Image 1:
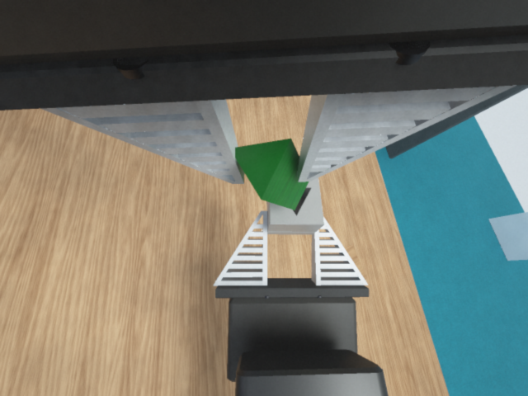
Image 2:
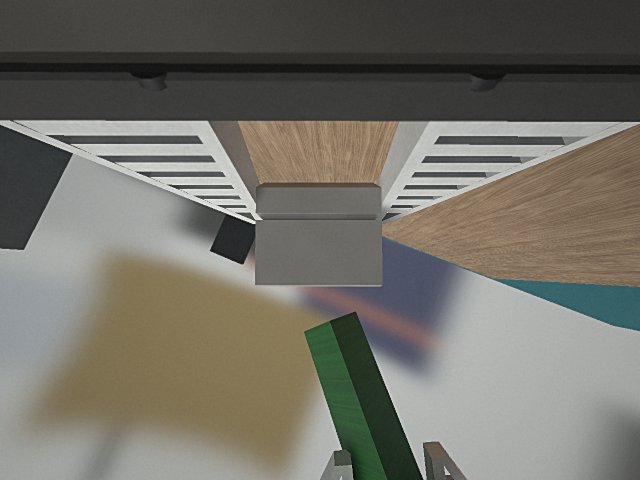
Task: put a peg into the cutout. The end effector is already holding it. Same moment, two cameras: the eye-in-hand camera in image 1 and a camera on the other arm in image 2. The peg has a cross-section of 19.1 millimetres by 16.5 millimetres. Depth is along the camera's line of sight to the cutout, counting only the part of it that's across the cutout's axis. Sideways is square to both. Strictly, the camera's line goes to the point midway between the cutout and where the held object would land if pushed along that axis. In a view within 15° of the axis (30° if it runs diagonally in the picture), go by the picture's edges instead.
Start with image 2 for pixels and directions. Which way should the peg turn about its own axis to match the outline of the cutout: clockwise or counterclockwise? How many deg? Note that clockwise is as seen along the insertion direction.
0°

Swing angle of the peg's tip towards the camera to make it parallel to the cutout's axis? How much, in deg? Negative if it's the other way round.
17

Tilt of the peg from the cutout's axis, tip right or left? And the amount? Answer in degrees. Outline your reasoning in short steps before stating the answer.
Tip at (329, 321)
30 mm back along its center line: (367, 426)
If it were straight, that would be at (330, 417)
The difference has a component of 35.2 px right
At about 3.35 px/mm, that's 35.2 / 3.35 = 10.5 mm
Its rear end leans asin(10.5 / 30) = 20° that way, so its tip points left
Answer: Left, 20°

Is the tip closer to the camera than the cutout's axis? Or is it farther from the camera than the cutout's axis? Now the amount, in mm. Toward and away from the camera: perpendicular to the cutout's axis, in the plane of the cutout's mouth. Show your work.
Image 2: tip at (329, 321), cutout at (318, 278)
Image 1: tip at (293, 191), cutout at (295, 196)
Let g be the gap along the axis, d the offset away from image 2's camera, and s the offset to the right in image 2
s ≈ 3.6 mm
In image 2 it looks 13.4 mm out along the axis: 0.99 g - 0.11 d = 13.4
In image 1 it looks 2.5 mm out along the axis: 0.44 g + 0.8 d - 0.41 s = 2.5
Solving: g = 13.3 mm, d = -2.3 mm
Answer: Closer, 2.3 mm
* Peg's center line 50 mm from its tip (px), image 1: (269, 170)
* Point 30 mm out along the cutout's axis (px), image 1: (306, 172)
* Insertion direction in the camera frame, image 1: [-0.05, 0.40, 0.92]
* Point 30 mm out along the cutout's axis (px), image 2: (318, 370)
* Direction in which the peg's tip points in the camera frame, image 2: [-0.35, -0.88, 0.32]
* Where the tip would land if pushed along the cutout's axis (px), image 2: (329, 279)
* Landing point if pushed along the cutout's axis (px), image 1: (289, 200)
